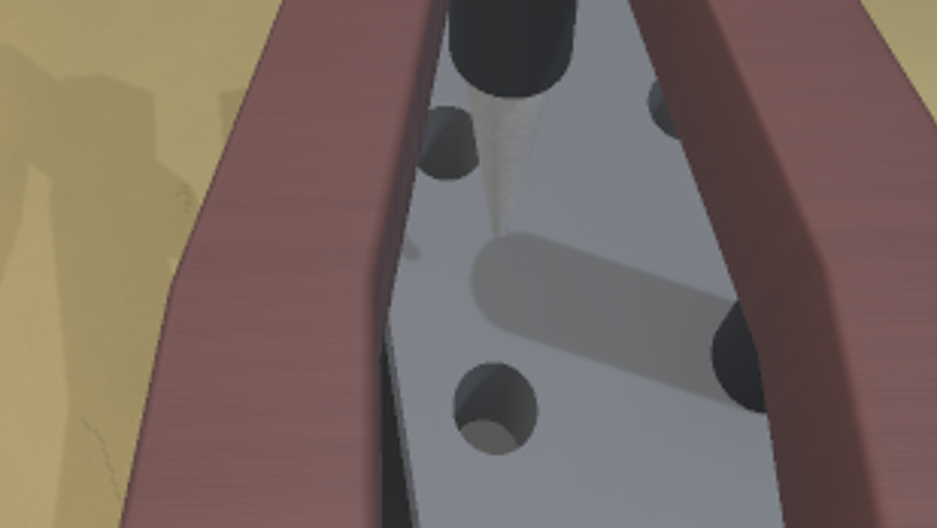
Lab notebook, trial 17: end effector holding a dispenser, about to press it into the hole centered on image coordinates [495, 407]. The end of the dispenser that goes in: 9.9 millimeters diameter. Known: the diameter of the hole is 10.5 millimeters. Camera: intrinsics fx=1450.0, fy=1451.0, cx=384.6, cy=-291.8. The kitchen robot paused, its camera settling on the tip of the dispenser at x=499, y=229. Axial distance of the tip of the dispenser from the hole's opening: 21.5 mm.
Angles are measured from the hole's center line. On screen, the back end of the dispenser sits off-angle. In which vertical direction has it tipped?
Up
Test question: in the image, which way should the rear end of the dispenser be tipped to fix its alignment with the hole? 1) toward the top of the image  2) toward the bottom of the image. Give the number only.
2
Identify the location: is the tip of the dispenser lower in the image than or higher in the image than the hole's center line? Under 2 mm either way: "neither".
higher
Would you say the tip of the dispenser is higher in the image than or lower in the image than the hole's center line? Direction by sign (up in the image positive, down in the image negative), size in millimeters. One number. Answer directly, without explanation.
15.1
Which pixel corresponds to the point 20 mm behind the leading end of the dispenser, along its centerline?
x=505, y=136
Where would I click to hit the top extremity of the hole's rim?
x=493, y=362
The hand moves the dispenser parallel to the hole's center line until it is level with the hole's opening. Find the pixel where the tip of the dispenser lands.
x=491, y=280
